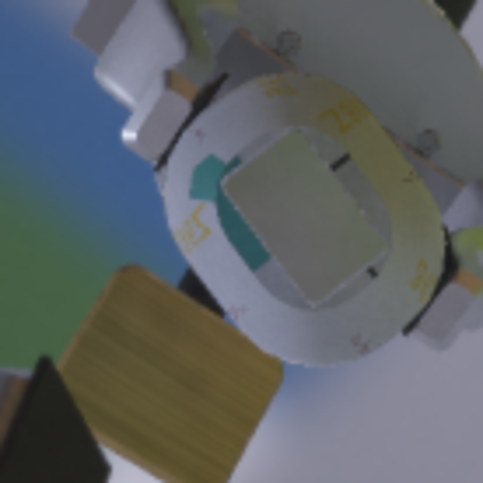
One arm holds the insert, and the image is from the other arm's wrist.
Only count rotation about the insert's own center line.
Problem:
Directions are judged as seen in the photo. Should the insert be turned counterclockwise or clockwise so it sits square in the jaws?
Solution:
counterclockwise
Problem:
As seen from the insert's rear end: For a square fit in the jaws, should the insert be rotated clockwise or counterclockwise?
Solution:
clockwise
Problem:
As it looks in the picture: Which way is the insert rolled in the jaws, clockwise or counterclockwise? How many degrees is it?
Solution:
19° clockwise
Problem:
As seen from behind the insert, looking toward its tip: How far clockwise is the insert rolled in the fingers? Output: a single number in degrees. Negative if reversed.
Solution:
-19
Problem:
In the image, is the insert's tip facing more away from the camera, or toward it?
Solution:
toward
